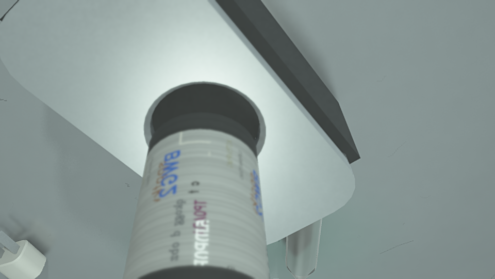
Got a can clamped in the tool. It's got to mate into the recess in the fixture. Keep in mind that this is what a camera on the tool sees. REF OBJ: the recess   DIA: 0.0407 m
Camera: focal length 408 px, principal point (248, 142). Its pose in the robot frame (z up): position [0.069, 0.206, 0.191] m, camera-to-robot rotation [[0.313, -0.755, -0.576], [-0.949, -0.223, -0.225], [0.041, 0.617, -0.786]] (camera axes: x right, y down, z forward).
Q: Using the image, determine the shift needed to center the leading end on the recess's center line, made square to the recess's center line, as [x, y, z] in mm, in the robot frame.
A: [1.3, -0.1, 0.0]

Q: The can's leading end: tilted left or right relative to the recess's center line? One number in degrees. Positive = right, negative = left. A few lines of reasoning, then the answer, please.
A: Leading end at (203, 151)
30 mm back along its center line: (200, 219)
If it were straight, that would be at (198, 216)
The difference has a component of 1.9 px right
At about 3.39 px/mm, that's 1.9 / 3.39 = 0.6 mm
Its tail end leans asin(0.6 / 30) = 1° that way, so its leading end points left
Answer: -1

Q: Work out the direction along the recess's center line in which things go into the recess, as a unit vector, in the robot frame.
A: [0.00, 0.00, -1.00]

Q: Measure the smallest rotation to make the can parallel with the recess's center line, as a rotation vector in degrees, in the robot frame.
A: [-2, 3, 0]

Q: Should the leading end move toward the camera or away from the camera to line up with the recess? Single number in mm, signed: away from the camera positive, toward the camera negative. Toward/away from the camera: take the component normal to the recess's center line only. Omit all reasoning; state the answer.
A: -1.3

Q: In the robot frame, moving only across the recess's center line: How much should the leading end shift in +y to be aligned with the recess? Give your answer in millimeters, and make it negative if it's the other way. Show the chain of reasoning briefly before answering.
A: Move right ≈ 0.4 mm, along [0.20, -0.98, 0.00]
Move away from the camera ≈ -1.3 mm, along [-0.98, -0.20, 0.00]
y: 0.4 × -0.98 + -1.3 × -0.2 = -0.1 mm
Answer: -0.1

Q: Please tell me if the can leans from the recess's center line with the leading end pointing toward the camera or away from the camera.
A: Toward
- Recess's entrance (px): (205, 134)
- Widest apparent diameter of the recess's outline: 111 px
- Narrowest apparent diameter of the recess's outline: 88 px
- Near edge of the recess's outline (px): (208, 86)
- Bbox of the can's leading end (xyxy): [155, 113, 250, 183]
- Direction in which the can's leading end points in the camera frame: [-0.05, -0.66, 0.75]
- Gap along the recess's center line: 8.1 mm
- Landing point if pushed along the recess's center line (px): (204, 137)
